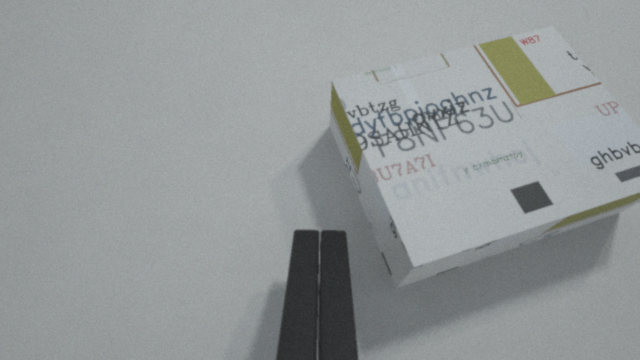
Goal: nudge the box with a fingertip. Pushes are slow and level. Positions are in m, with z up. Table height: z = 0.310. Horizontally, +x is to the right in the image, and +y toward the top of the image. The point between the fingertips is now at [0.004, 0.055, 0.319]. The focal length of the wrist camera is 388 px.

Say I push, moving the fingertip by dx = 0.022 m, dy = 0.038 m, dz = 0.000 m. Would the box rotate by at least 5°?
Yes

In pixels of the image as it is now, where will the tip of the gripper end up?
[391, 125]

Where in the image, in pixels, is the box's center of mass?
[479, 148]
